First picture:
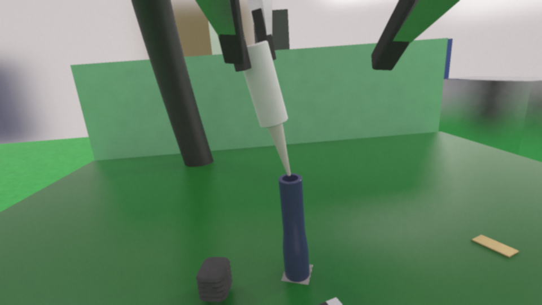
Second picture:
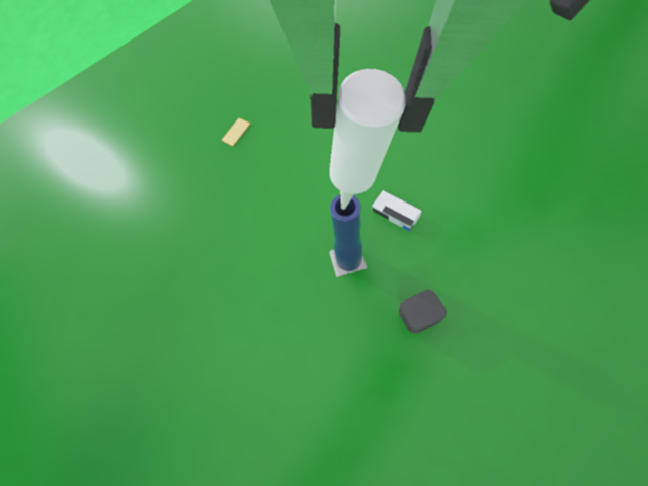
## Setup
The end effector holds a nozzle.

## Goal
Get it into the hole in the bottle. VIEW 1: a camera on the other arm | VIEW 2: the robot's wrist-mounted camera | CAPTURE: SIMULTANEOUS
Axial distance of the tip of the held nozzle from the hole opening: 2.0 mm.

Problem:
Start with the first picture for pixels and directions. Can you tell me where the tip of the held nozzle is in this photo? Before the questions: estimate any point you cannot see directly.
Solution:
[289, 175]
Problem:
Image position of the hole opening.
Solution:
[290, 178]
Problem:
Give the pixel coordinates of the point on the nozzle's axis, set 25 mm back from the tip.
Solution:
[281, 146]
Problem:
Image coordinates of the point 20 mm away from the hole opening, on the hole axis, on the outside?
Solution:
[288, 154]
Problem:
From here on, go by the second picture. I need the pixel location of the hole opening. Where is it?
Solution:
[345, 206]
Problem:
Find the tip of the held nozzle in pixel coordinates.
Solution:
[343, 206]
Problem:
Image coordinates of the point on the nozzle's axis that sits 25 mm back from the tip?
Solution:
[348, 190]
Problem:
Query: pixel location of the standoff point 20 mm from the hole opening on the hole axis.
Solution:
[344, 189]
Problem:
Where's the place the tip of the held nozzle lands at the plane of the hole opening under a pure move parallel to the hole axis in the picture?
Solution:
[343, 208]
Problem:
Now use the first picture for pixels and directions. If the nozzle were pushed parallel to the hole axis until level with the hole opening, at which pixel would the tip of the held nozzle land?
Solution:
[289, 177]
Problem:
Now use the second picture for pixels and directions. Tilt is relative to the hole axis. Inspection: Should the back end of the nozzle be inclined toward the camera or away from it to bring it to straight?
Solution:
The back end should be inclined 8° away from the camera.
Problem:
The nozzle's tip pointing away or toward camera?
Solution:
away
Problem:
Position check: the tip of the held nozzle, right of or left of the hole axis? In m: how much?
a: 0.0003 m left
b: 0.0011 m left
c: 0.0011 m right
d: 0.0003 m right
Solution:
b
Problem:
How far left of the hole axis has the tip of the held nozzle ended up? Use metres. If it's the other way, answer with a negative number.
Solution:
+0.0011
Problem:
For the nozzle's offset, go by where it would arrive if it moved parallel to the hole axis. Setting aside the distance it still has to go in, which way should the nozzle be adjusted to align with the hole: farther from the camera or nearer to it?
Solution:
Farther
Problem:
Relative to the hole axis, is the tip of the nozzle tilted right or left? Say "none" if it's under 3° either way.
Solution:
left
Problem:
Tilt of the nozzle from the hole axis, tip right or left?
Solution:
left
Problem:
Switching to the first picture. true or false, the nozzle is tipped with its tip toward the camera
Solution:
false
